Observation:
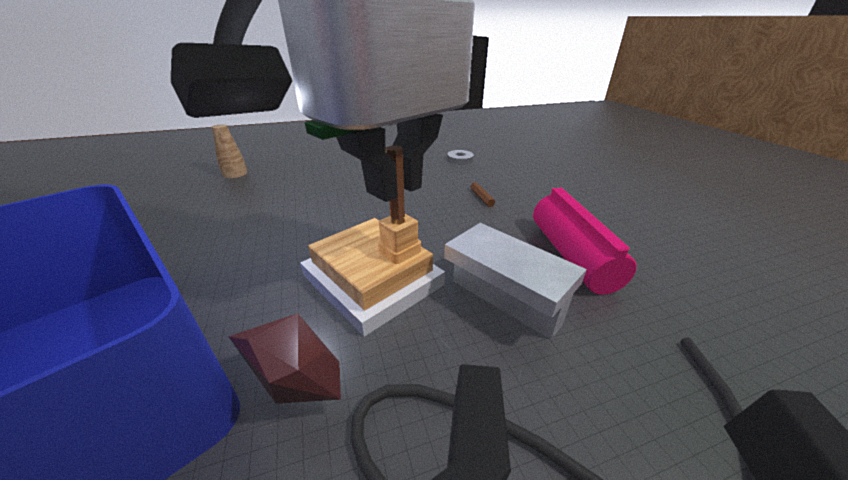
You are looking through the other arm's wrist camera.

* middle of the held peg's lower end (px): (397, 215)
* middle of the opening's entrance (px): (398, 220)
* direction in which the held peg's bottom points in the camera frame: [-0.01, 0.83, 0.56]
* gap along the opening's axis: 4.4 mm
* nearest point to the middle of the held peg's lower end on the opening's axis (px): (397, 215)
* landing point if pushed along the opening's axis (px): (397, 221)
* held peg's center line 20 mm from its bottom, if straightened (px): (396, 188)
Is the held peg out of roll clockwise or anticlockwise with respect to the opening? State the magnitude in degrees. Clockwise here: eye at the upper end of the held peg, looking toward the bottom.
Can't tell exactly from this view: somewhere between 17.0° clockwise and 12.0° anticlockwise. A closer look or another angle would help.
